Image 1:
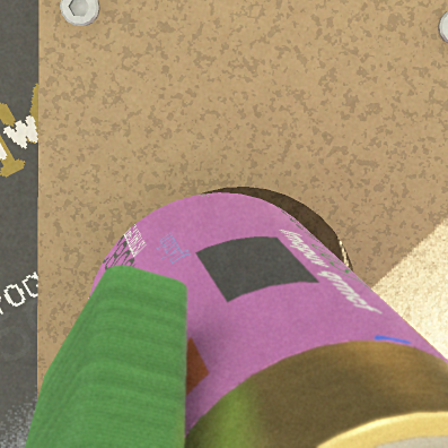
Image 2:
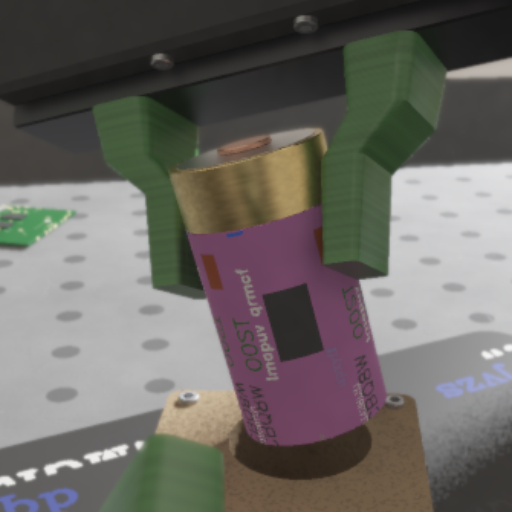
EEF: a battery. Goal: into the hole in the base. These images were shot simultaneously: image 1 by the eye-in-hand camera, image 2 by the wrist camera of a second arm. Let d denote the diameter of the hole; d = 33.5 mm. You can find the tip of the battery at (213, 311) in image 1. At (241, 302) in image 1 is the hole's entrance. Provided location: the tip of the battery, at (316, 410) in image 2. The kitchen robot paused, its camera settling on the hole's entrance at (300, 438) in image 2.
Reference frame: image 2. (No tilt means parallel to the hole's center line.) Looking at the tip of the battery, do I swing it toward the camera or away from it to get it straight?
Away

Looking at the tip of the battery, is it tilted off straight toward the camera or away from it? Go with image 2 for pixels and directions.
Toward

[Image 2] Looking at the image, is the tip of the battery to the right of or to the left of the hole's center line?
Right

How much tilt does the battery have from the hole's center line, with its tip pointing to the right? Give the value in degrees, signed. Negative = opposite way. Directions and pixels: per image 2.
14.5

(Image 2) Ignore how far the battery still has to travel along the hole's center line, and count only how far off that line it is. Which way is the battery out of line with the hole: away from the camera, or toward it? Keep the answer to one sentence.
It is out of line toward the camera.

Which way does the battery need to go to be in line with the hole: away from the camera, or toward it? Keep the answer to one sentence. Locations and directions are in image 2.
It needs to go away from the camera.
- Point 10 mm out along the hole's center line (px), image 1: (241, 322)
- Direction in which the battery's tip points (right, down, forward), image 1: [-0.34, -0.24, 0.91]
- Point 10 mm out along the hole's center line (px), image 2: (300, 401)
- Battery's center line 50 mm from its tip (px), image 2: (259, 199)
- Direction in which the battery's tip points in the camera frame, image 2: [0.24, 0.92, 0.32]
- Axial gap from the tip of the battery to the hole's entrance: 8 mm
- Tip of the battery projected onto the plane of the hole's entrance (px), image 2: (316, 441)
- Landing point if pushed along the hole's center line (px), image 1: (215, 295)
